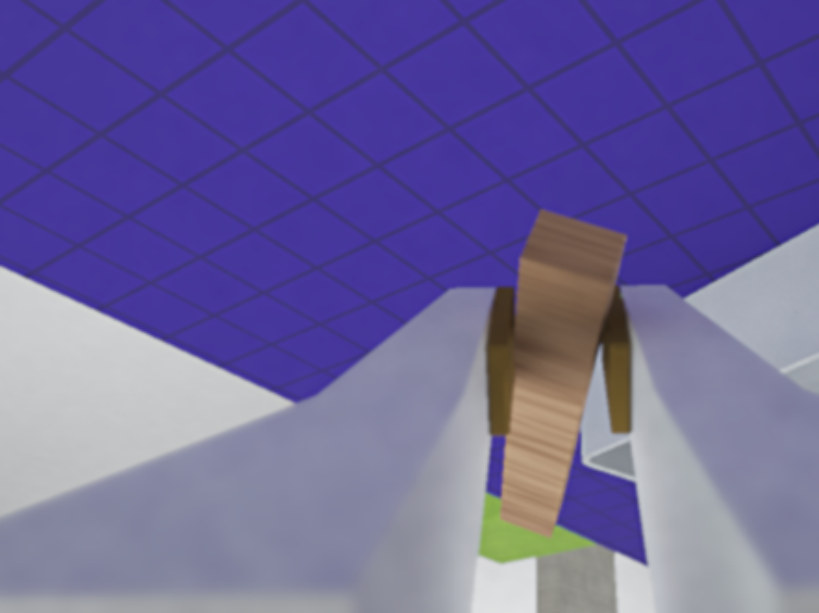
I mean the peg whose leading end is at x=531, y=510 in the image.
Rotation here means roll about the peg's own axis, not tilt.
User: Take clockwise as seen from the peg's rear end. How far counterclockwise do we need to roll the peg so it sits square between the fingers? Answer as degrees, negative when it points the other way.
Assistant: 19

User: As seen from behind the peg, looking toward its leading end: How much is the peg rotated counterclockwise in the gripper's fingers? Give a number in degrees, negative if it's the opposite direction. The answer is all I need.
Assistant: -19

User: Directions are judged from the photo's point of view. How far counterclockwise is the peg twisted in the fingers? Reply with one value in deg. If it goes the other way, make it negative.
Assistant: -19

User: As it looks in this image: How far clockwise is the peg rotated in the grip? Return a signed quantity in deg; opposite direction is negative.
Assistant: 19
